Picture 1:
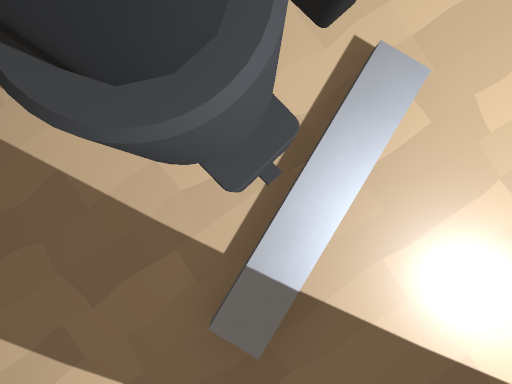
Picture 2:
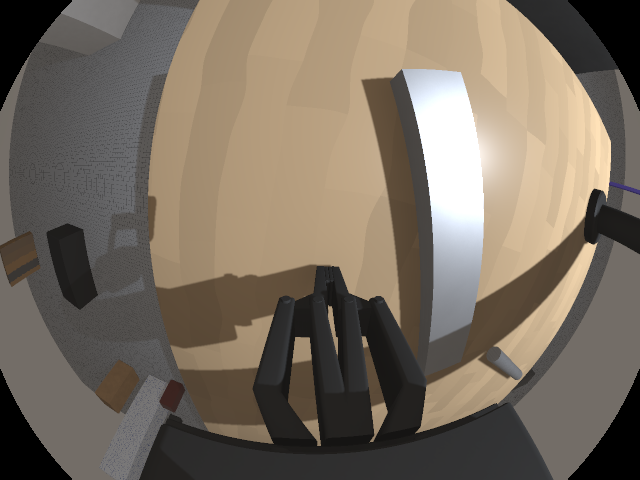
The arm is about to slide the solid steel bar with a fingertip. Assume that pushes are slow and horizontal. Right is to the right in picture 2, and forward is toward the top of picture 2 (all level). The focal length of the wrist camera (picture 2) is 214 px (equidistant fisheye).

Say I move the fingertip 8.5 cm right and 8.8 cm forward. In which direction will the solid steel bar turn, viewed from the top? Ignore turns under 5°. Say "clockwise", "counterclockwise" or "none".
clockwise

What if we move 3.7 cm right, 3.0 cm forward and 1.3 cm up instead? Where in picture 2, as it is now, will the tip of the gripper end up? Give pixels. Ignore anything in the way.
(390, 241)

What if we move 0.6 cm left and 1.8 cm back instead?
(318, 300)

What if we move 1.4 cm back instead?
(326, 295)

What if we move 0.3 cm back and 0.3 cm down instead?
(326, 280)
